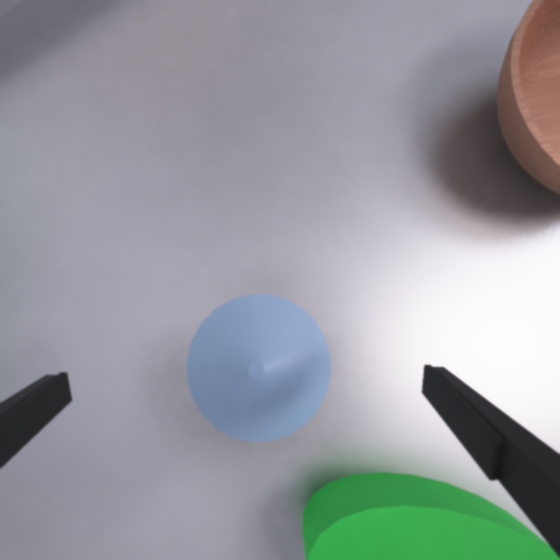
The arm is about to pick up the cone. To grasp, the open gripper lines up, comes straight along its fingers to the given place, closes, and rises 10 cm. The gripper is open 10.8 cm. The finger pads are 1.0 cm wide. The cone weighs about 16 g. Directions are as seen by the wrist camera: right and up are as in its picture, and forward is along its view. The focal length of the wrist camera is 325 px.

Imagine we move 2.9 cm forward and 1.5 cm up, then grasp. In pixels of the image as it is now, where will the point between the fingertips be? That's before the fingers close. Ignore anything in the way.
[254, 321]

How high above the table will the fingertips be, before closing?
1.5 cm

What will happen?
The fingers miss it, and close on air.

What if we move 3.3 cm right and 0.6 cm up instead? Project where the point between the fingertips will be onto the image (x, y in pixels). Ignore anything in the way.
[354, 362]

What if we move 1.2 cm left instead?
[209, 382]

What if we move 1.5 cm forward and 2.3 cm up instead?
[251, 304]
